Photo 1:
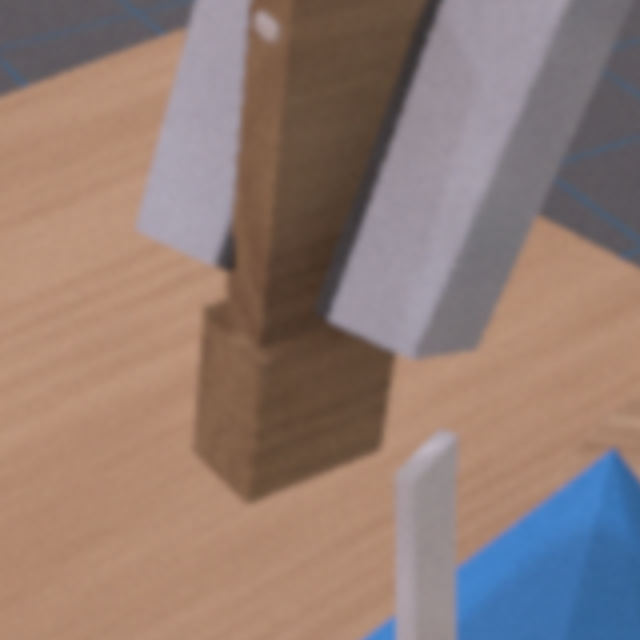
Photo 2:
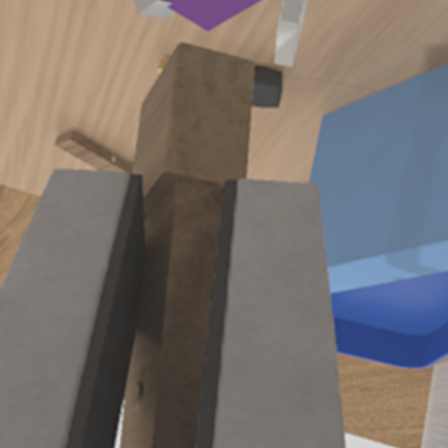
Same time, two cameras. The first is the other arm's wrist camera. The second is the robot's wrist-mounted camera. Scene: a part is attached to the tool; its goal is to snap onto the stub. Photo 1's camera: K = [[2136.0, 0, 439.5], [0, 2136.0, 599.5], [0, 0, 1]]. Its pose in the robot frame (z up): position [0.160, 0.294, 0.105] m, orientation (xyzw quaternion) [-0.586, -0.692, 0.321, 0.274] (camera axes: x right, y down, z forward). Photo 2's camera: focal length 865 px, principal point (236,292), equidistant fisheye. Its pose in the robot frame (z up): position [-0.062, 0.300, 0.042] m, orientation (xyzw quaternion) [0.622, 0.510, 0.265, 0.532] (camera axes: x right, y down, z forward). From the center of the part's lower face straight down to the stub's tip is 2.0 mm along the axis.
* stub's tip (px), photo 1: (426,455)
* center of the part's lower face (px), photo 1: (287,451)
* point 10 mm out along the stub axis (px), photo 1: (426,362)
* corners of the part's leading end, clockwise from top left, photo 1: (189,450), (326,398), (384,451), (246,508)
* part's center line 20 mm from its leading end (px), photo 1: (308,265)
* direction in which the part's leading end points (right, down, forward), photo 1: [-0.13, 0.72, 0.69]
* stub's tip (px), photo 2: (285,44)
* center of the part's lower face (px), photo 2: (195,83)
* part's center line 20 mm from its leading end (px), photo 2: (178,247)
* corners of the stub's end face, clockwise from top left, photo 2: (278,19), (297,23), (292,67), (274,63)
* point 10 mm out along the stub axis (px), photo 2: (266,125)
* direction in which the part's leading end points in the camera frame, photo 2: [0.07, -0.95, 0.31]
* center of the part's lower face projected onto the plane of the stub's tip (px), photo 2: (199,68)
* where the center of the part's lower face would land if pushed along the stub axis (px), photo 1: (288,469)

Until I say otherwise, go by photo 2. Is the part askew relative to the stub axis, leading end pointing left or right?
left

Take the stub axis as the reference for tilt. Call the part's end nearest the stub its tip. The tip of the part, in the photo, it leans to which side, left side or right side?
left

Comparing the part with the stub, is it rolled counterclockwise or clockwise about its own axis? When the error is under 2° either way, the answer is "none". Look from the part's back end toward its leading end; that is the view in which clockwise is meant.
clockwise

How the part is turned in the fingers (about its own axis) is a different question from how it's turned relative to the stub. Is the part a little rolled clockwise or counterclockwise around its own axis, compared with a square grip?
clockwise

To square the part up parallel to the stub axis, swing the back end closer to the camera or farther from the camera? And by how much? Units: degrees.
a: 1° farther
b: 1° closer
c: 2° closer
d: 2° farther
d

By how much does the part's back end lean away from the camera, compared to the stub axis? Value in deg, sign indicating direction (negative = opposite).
-2

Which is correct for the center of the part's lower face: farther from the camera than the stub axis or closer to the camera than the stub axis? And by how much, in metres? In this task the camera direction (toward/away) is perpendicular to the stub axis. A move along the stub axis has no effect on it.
0.0092 m farther

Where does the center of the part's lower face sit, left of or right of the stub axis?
left

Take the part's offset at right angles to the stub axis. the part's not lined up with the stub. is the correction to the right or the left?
to the right

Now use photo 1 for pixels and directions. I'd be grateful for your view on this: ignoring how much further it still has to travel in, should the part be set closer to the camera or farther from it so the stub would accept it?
farther

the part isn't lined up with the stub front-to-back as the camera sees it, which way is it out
forward, toward the camera
